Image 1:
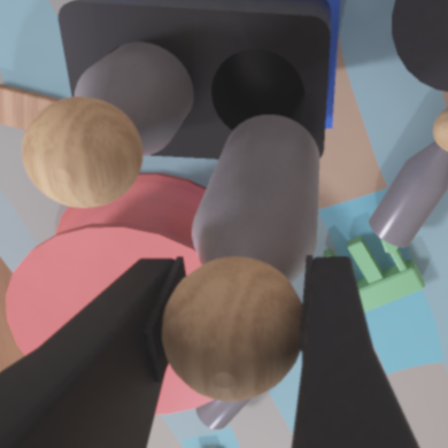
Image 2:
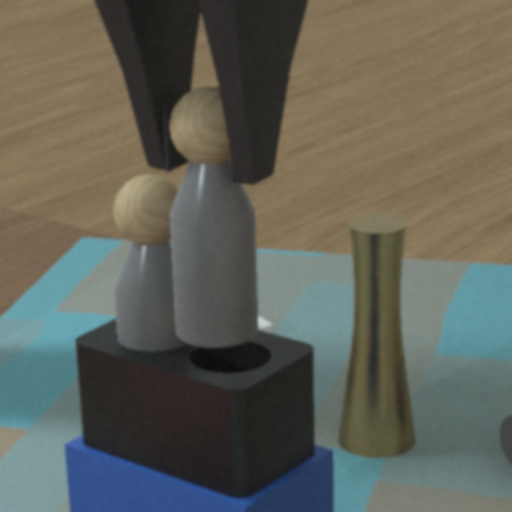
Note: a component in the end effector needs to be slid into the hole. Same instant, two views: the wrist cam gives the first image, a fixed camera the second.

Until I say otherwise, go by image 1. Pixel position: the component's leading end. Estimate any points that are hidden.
(272, 159)

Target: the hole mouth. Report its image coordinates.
(258, 96)

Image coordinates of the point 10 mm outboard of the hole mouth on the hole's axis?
(253, 110)

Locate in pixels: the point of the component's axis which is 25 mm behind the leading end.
(260, 212)

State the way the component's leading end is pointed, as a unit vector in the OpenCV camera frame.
[0.00, -0.50, 0.87]

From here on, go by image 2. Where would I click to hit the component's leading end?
(217, 331)

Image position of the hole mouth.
(230, 356)

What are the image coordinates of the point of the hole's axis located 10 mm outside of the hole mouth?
(229, 323)

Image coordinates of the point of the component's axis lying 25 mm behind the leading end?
(213, 245)

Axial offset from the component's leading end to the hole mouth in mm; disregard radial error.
13 mm

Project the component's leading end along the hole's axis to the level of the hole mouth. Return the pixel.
(218, 373)

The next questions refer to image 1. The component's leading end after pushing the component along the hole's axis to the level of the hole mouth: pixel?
(276, 139)

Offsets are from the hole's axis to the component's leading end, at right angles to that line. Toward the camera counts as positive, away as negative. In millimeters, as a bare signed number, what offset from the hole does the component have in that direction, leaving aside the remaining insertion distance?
-9

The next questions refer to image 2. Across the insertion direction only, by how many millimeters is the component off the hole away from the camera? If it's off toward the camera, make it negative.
-11 mm

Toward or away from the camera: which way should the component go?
Away from the camera
